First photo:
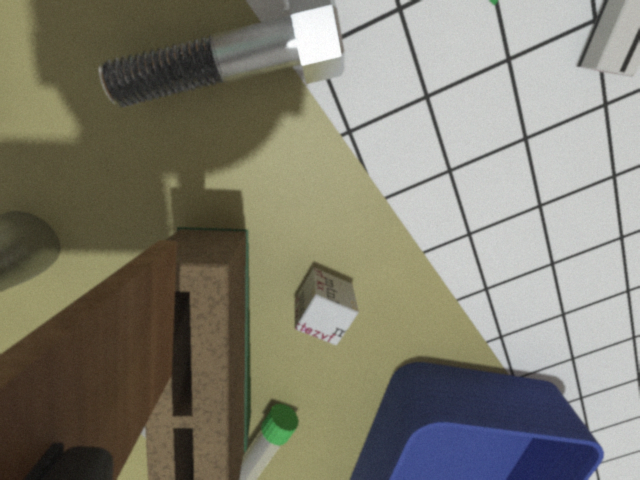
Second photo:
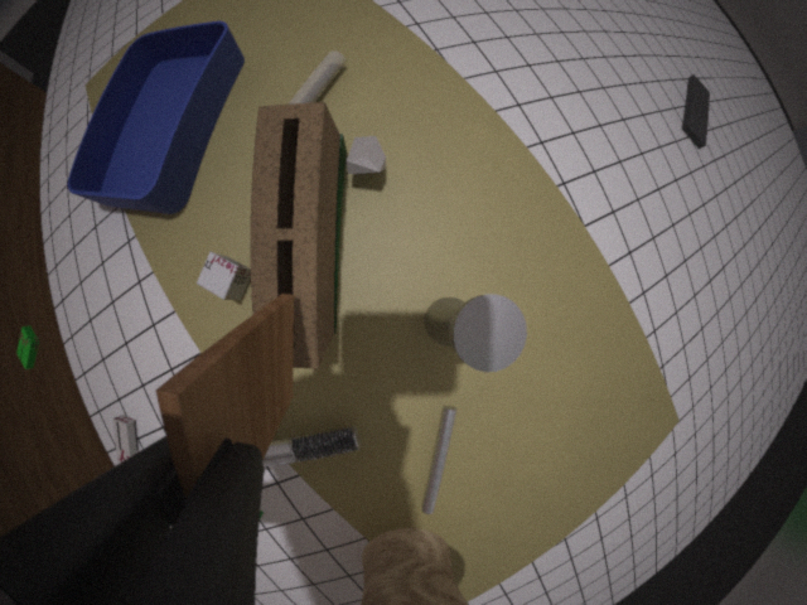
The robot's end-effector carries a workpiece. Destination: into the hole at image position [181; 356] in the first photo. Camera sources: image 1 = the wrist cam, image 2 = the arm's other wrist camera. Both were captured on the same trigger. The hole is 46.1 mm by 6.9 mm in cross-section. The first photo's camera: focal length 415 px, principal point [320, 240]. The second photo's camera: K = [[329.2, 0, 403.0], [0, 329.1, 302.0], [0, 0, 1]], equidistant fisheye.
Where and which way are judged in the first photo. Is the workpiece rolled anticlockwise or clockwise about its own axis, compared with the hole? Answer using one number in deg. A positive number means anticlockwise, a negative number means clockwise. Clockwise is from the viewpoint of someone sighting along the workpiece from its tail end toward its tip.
-4
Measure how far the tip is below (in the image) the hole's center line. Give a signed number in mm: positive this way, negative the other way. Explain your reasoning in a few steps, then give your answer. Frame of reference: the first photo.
Tip at [165, 310], hole at [181, 356]
Gap along the axis ≈ 7.5 mm
Pushed straight in, it lands at [172, 301]
Its miss has a component of 55.2 px toward the top of the picture
Scale that way ≈ 2.81 px/mm
Offset = 55.2 / 2.81 = 19.6 mm
Answer: -19.6
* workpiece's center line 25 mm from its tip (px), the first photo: [136, 349]
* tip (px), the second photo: [287, 347]
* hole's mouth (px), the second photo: [285, 296]
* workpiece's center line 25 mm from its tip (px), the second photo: [268, 373]
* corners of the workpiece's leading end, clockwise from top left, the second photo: [282, 293], [294, 294], [293, 395], [282, 394]
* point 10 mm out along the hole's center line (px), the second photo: [278, 301]
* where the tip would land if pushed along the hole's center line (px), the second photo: [292, 341]
